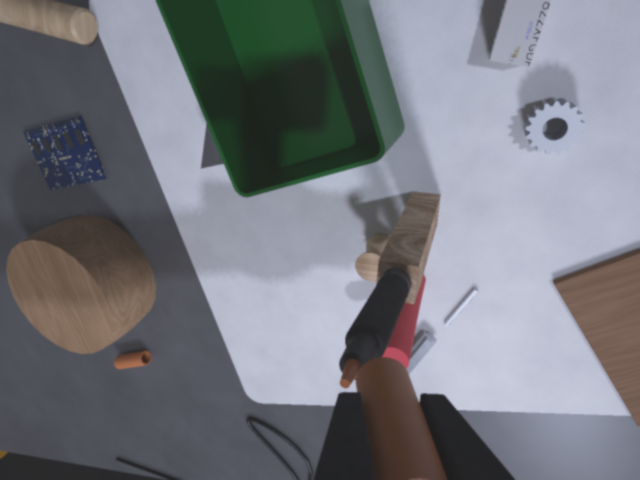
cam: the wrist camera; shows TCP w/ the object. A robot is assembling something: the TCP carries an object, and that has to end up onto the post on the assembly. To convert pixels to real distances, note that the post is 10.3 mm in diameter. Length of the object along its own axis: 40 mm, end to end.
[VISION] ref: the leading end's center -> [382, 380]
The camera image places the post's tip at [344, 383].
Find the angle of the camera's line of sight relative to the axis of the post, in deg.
36 degrees
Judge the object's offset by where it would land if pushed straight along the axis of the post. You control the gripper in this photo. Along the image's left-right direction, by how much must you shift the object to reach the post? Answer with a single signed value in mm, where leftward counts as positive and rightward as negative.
+9.0 mm
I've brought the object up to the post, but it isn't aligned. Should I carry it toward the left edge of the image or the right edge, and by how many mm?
The left edge, 9.0 mm
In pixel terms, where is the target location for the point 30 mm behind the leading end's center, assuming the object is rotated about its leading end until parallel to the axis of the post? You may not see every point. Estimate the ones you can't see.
[353, 459]
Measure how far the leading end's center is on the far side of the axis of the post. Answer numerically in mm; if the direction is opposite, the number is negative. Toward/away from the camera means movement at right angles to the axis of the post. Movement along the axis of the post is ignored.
-8.3
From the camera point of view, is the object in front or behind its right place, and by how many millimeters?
In front, 8.3 mm
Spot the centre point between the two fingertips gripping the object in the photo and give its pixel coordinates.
[389, 406]
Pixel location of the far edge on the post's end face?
[342, 387]
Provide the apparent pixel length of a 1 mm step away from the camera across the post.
2.9
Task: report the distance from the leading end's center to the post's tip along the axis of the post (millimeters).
2.5 mm
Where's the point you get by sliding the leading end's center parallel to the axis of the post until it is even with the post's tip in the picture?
[384, 375]
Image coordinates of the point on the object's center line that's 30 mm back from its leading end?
[404, 467]
